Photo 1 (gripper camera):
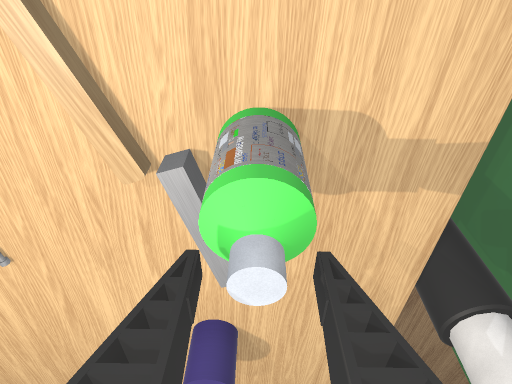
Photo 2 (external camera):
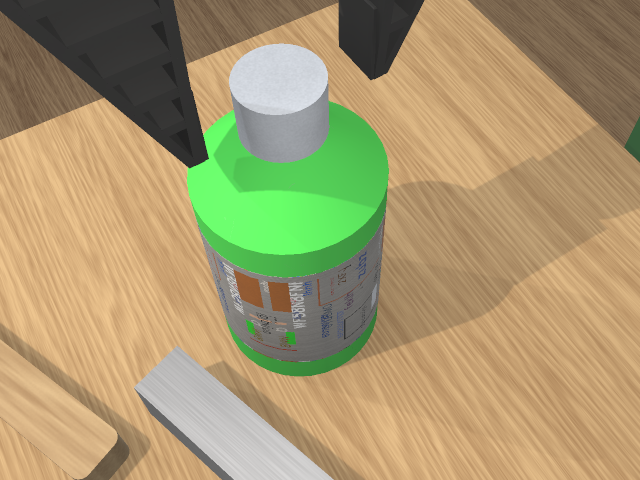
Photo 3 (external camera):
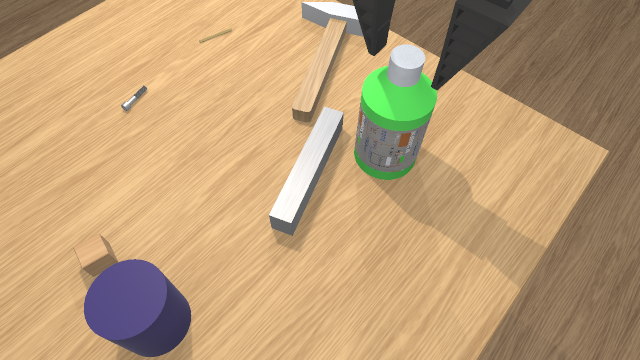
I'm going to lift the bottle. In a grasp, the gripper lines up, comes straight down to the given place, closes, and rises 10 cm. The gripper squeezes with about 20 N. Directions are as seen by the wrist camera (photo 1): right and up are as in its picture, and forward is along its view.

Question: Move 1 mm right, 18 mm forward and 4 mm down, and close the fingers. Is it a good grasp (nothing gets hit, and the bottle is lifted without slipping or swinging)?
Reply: Yes.

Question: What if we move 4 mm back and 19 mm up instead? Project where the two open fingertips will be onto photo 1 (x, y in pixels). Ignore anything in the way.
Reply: [199, 223] and [316, 225]

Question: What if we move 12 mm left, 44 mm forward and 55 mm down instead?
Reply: [193, 335] and [282, 336]

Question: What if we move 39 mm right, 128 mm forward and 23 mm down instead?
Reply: [270, 256] and [332, 257]

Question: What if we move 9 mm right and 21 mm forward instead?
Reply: [224, 254] and [324, 255]
